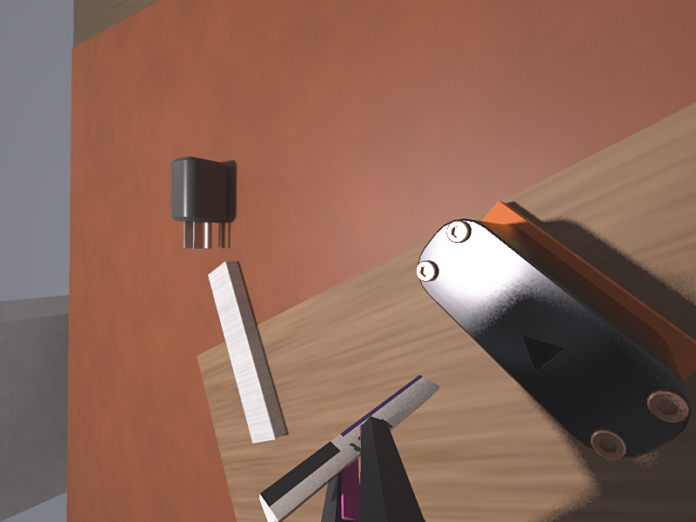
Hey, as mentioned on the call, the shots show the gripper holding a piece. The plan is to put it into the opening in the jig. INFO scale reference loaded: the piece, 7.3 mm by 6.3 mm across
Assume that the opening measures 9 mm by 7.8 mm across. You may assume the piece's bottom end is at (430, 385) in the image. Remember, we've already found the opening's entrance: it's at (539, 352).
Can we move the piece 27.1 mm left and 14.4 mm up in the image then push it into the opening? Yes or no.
No. That move goes the wrong way. Swing the piece's back end 11° right and 13° up in the image, pivoting on its tip. Move the piece 27.1 mm right and 14.4 mm up in the image. Then guide it straight in.
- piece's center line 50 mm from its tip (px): (279, 506)
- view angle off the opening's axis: 18°
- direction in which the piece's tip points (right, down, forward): [0.75, -0.26, 0.61]
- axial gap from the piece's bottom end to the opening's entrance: 2.3 mm
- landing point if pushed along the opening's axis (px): (434, 383)
